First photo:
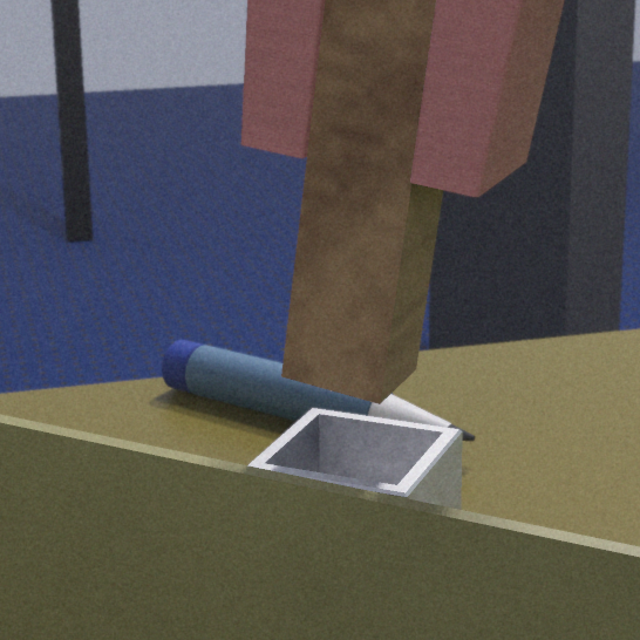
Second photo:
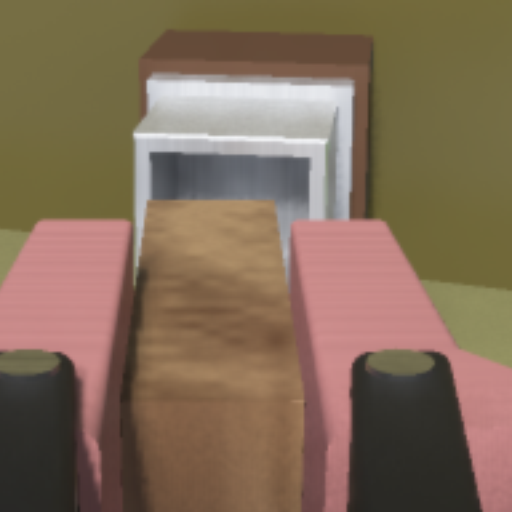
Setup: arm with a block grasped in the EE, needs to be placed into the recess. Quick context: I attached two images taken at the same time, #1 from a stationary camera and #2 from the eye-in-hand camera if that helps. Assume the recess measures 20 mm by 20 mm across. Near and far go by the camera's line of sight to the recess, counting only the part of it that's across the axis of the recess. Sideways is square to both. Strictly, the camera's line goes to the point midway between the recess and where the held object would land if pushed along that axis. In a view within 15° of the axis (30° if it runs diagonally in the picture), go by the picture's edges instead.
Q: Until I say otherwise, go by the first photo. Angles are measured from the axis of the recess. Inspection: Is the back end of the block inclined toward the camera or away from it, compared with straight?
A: The back end is inclined 3° toward the camera.
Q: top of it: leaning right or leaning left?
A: right
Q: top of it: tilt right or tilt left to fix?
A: left
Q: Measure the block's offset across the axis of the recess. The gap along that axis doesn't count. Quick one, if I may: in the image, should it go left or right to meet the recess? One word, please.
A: right
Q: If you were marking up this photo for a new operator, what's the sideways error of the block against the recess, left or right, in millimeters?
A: Left, 1 mm
